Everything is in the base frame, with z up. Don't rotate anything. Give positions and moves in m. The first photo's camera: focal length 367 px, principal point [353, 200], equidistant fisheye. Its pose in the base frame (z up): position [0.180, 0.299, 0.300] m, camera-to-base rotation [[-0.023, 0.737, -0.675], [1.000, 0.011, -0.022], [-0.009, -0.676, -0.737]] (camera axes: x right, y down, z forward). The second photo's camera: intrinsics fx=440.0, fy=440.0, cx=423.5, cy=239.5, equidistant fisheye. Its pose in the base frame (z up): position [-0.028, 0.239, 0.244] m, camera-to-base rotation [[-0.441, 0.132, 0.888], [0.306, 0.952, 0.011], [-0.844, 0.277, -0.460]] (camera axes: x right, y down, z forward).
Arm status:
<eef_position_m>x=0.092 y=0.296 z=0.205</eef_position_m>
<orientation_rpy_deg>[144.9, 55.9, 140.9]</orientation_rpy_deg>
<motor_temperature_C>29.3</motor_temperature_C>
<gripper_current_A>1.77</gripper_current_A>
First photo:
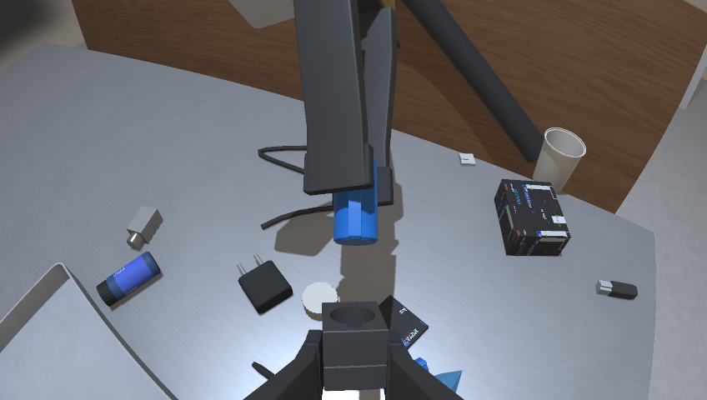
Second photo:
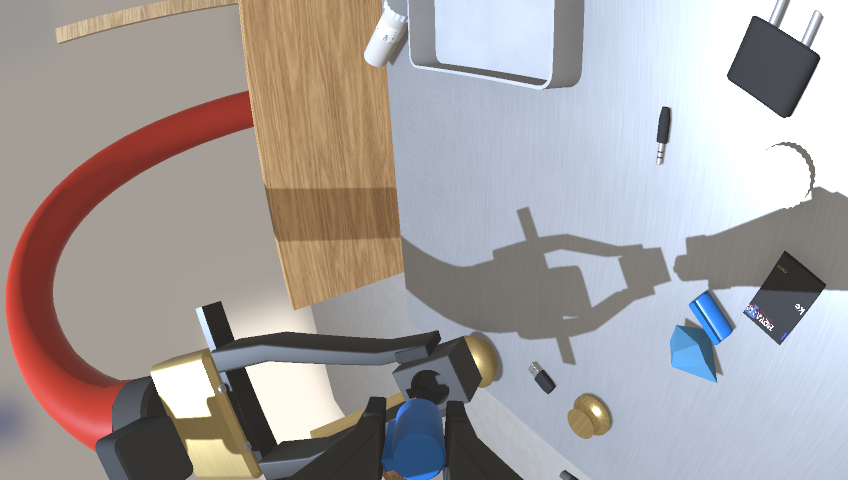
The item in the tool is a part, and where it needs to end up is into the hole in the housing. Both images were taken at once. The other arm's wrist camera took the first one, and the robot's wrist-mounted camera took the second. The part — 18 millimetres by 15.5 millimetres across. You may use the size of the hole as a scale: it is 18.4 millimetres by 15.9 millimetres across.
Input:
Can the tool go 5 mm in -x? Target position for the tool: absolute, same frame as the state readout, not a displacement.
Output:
x=0.087 y=0.296 z=0.205
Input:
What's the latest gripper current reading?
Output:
1.77 A
